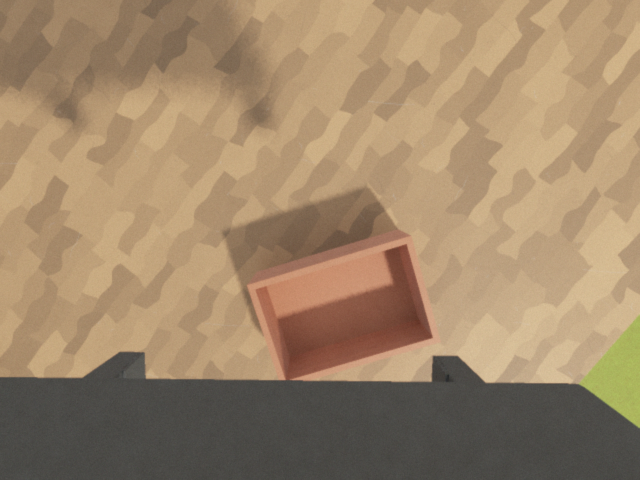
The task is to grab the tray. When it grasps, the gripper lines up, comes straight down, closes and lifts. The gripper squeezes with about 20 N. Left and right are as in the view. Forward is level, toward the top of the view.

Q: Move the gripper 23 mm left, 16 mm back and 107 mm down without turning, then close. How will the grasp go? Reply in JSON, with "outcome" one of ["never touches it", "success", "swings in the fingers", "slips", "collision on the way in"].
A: {"outcome": "success"}

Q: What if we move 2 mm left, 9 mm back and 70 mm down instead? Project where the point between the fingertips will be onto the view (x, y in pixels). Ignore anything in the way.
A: [294, 326]

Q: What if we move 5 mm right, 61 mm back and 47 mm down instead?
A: [307, 442]

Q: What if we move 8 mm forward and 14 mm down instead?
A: [291, 335]

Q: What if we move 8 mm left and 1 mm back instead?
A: [266, 371]

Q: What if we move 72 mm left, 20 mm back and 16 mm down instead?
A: [117, 398]

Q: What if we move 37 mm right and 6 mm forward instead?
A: [389, 353]

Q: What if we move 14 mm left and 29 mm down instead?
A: [263, 340]

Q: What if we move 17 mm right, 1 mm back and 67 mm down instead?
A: [330, 315]
